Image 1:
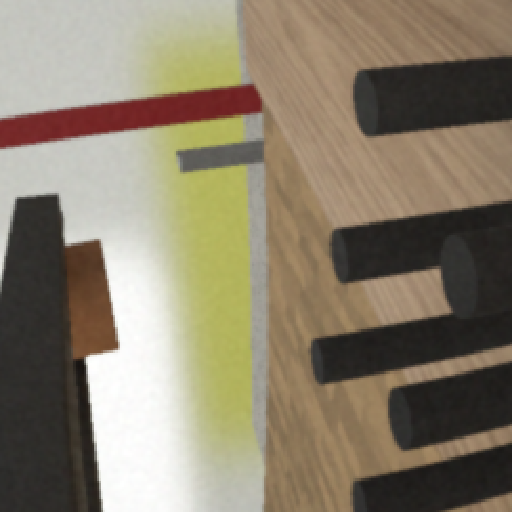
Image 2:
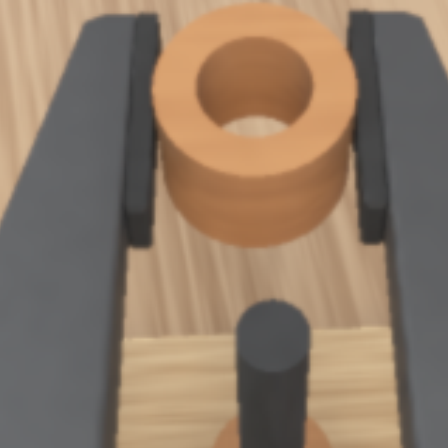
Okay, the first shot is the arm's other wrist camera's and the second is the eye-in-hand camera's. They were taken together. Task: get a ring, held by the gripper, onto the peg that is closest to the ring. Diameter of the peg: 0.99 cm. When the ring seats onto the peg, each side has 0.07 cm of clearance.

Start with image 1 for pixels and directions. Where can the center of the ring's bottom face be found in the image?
(110, 294)

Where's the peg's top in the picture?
(338, 256)

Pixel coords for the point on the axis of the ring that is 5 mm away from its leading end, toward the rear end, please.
(81, 300)

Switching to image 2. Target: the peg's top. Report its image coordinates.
(273, 334)

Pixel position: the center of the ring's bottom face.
(256, 163)

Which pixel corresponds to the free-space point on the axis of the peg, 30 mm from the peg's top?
(274, 217)

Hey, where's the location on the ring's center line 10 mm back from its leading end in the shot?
(255, 114)

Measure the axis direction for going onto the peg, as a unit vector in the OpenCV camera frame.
[-0.01, 0.66, 0.75]

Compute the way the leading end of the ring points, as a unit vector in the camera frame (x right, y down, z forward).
[-0.01, 0.62, 0.79]

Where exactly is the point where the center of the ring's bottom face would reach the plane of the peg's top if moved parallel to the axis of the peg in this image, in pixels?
(257, 331)

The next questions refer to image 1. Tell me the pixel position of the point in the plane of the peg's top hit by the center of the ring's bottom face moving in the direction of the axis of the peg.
(336, 261)

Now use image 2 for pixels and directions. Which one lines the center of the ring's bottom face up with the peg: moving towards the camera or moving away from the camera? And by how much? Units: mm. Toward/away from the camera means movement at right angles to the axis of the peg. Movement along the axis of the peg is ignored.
0.5 mm towards

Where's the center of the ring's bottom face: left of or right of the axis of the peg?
left

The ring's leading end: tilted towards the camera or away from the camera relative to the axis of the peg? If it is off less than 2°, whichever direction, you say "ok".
away

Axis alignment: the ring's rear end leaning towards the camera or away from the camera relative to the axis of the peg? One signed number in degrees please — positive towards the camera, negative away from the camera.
2.9
